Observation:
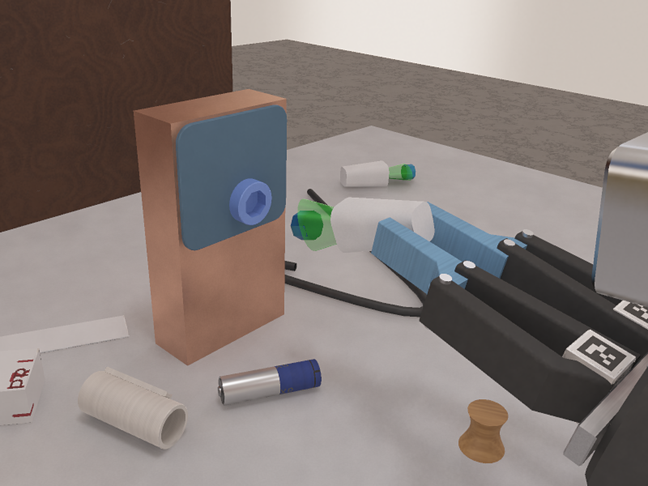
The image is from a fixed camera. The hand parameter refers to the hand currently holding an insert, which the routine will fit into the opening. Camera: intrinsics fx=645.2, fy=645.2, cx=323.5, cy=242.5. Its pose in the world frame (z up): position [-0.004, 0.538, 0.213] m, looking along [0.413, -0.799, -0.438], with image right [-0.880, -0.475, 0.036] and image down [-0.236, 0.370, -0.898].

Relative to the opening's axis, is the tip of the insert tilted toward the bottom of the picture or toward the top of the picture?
down
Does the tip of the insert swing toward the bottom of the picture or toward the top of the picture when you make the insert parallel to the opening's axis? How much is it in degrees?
up, 17°
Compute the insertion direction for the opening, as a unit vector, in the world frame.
[0.97, -0.24, 0.00]
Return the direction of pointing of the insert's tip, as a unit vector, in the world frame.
[0.94, -0.14, -0.29]
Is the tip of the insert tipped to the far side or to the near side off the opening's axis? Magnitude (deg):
far side, 5°
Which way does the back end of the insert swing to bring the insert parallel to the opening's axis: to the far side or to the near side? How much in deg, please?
far side, 5°
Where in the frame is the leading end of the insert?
(299, 225)
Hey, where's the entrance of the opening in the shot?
(255, 203)
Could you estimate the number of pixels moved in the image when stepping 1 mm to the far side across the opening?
1.3
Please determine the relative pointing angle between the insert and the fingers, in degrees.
28°
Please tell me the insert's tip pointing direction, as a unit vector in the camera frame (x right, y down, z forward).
[-0.77, -0.01, 0.63]
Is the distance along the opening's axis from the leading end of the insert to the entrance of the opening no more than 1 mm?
no
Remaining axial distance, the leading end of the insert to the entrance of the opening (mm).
31 mm
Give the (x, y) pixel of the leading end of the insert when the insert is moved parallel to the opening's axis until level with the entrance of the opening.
(255, 207)
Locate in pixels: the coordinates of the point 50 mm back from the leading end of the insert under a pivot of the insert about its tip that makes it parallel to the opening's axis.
(381, 259)
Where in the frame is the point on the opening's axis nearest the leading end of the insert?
(299, 222)
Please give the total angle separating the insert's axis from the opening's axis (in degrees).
18°
